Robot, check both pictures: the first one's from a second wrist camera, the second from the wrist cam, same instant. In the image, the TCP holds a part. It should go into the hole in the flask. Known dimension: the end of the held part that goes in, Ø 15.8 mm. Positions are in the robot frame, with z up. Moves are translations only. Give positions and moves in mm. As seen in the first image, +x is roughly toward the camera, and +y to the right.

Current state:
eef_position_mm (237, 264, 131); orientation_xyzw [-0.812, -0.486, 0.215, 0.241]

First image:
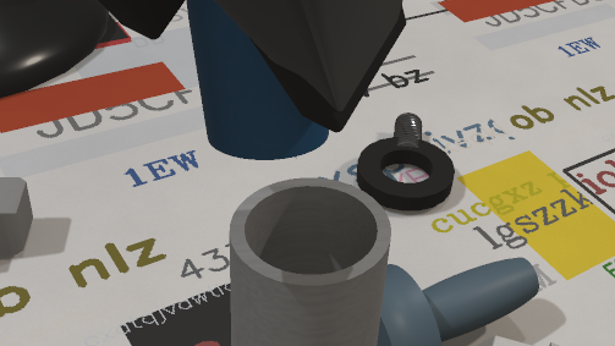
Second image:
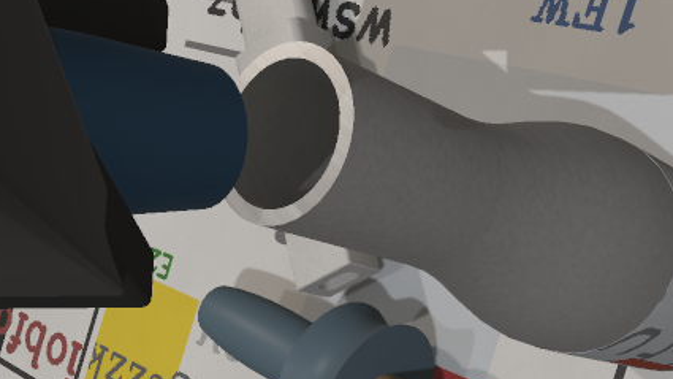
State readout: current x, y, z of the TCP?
(237, 264, 131)
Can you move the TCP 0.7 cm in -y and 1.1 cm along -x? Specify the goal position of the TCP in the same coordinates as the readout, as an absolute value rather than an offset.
(226, 257, 131)
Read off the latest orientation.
[-0.812, -0.486, 0.215, 0.241]
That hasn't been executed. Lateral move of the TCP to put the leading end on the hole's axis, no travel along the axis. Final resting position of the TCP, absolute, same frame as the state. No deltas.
(237, 270, 131)
